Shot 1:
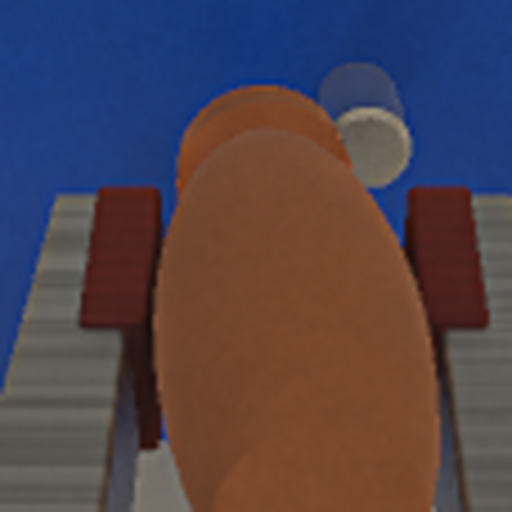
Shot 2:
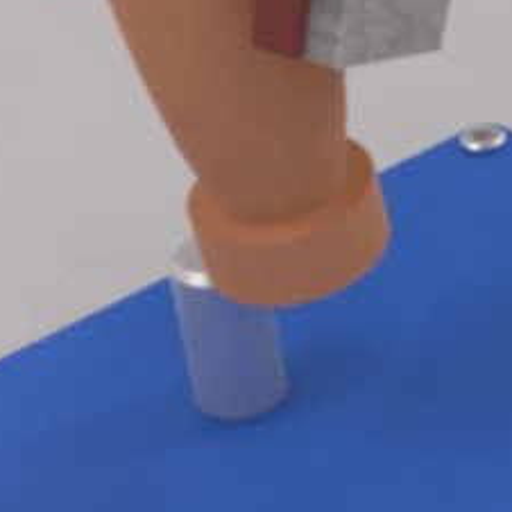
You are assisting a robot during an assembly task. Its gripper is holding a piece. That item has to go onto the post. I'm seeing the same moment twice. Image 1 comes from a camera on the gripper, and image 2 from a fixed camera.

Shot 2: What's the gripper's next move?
Swing the piece's tail end 6 degrees right, pivoting on its leading end. Shift the piece 9 mm left and 9 mm away from the camera. Then slide it straight on.
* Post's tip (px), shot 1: (367, 151)
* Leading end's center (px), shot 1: (262, 167)
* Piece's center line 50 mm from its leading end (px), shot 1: (290, 336)
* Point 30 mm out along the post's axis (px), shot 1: (389, 258)
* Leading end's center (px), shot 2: (297, 249)
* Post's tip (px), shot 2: (215, 251)
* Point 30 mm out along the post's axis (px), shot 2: (171, 13)
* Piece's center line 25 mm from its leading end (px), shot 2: (242, 53)
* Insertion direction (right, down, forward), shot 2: [0.12, 0.82, 0.56]
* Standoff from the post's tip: 5 mm
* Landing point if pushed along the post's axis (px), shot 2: (303, 284)
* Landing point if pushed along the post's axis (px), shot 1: (262, 153)
